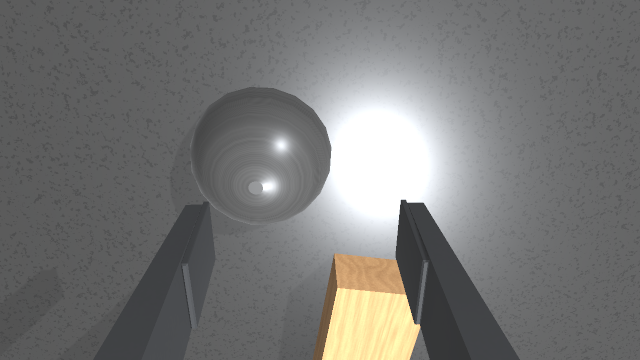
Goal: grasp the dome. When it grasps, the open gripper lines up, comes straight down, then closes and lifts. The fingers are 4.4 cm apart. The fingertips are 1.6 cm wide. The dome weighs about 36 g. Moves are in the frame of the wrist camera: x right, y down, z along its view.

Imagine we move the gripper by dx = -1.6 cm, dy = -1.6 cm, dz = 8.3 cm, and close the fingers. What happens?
A finger hits the dome on the way in.

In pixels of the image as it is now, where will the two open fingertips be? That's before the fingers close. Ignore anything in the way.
(218, 169) and (326, 168)

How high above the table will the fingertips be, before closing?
1.7 cm

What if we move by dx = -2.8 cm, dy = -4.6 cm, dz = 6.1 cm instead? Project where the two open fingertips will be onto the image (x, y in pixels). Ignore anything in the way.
(172, 85) and (293, 85)

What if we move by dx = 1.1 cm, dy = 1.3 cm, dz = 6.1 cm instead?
(280, 250) and (400, 248)

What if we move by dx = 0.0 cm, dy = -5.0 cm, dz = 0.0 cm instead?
(212, 17) and (397, 17)

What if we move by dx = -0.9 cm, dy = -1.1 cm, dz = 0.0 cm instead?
(173, 182) and (358, 181)

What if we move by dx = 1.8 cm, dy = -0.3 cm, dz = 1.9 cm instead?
(292, 211) and (450, 210)

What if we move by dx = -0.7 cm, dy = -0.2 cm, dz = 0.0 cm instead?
(181, 223) and (366, 221)
